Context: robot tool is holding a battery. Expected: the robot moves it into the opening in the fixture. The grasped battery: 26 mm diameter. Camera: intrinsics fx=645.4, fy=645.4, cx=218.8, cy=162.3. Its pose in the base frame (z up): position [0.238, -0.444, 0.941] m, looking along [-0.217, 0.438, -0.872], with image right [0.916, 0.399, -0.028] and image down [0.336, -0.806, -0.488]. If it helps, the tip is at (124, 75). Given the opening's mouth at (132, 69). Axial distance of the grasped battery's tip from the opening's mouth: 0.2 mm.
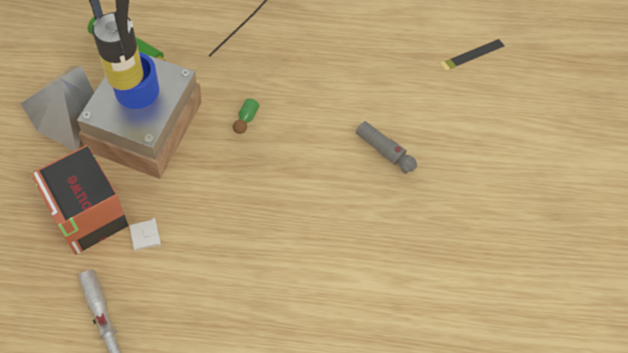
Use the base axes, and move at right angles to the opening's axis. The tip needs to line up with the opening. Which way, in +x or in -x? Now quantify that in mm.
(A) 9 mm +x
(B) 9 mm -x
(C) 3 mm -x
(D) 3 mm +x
D
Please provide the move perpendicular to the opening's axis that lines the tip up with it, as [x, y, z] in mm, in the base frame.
[2.8, 6.2, 0.0]
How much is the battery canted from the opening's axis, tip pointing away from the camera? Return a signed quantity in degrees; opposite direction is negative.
0
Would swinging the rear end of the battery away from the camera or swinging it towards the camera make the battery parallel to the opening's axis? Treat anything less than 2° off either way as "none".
none
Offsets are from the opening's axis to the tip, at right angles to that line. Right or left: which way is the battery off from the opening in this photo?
It's off to the left.
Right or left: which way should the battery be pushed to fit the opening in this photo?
It should be pushed to the right.
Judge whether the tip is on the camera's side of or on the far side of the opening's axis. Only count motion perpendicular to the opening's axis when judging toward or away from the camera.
camera's side
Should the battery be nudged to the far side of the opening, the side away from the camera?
Yes
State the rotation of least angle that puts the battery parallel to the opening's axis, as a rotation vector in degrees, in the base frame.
[0, 0, 0]
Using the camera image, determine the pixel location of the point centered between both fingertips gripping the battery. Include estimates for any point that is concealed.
(114, 38)
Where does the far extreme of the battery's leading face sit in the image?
(121, 61)
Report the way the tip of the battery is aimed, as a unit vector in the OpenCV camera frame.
[0.03, 0.49, 0.87]
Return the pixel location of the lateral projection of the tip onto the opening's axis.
(132, 69)
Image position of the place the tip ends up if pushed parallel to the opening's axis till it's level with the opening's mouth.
(124, 75)
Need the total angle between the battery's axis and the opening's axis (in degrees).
0°
